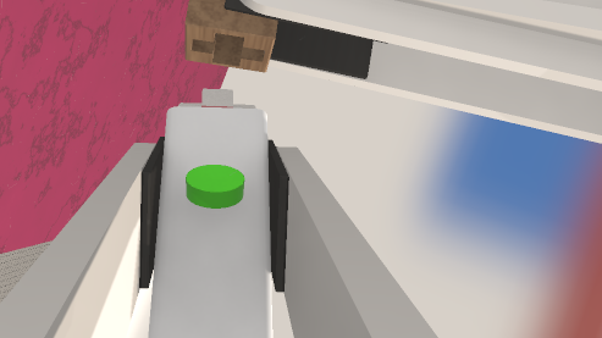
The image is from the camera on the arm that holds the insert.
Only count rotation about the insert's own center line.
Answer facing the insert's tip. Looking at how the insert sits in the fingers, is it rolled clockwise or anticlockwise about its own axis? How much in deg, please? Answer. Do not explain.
0 degrees
